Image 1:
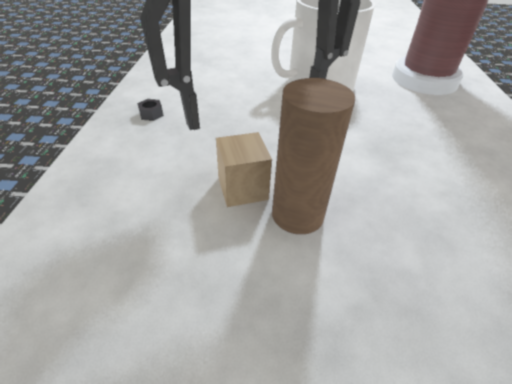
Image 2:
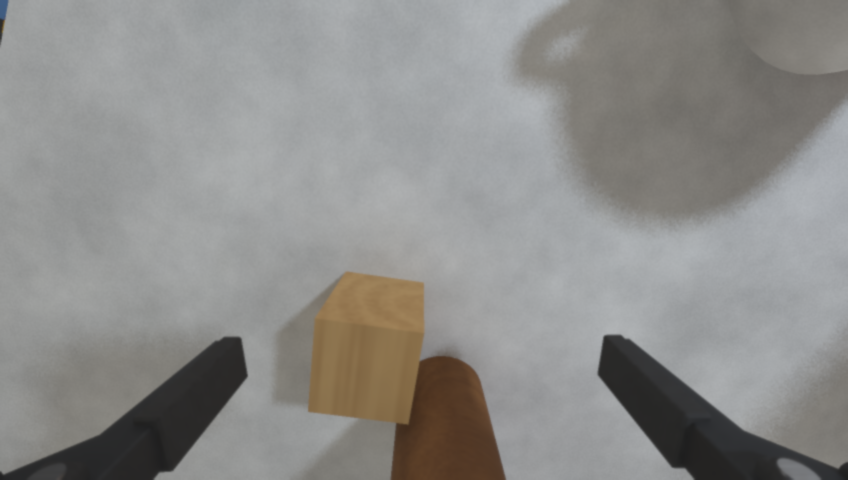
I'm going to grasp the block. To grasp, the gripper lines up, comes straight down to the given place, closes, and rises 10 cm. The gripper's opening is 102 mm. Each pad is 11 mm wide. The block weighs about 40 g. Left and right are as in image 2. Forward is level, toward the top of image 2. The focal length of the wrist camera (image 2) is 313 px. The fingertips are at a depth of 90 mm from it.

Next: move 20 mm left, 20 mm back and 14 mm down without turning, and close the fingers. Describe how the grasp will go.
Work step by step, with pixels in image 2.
Open fingertips: (219, 381) and (512, 379)
Their height above the table: 48 mm
Way in: clear.
Between the pads: nothing. They close 3 mm short of it.
Answer: The fingers miss it, and close on air.

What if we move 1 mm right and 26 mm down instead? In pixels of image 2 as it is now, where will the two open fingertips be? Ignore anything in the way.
(288, 312) and (564, 311)

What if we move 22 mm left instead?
(169, 356) and (524, 355)

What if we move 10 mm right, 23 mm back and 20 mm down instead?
(310, 375) and (586, 374)

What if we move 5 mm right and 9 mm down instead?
(276, 339) and (599, 337)

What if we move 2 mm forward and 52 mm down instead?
(308, 280) and (536, 279)

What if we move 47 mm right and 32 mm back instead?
(410, 444) and (733, 442)

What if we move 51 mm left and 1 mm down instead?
(73, 354) and (423, 352)
